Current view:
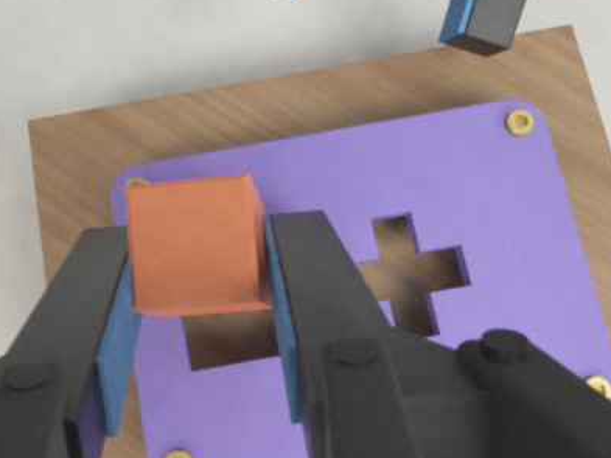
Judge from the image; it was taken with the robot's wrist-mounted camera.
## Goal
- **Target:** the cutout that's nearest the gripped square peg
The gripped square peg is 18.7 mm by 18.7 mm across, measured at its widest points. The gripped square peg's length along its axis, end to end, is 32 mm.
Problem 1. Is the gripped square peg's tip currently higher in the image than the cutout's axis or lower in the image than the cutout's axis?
higher

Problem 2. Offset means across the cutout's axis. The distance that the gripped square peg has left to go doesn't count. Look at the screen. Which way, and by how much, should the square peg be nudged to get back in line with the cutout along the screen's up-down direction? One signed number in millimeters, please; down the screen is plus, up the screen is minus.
+8.0 mm

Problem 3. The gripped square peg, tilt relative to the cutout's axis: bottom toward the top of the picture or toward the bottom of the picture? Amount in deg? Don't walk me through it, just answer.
1 deg up

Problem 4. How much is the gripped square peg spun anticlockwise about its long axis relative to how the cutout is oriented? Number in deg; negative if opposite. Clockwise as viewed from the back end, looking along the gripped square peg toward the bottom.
-6

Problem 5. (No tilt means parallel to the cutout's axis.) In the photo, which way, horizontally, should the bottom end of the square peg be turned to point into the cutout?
Left

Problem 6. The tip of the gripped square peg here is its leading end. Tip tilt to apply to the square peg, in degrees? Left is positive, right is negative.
+6°
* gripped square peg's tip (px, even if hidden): (219, 262)
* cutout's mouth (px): (235, 305)
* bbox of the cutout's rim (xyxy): [172, 241, 301, 372]
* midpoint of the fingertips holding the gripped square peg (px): (205, 247)
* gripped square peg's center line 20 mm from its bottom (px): (203, 250)
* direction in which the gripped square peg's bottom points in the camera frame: [0.14, 0.21, 0.97]
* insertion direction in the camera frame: [0.04, 0.23, 0.97]
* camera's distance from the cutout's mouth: 13.5 cm

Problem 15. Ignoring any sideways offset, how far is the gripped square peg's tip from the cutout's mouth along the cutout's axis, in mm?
Unclear from nearly end-on: about 0 to 3 mm. A look from the side would help.
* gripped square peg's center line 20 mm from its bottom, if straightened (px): (214, 248)
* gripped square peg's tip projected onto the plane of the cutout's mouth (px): (219, 262)
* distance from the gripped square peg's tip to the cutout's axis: 8.5 mm
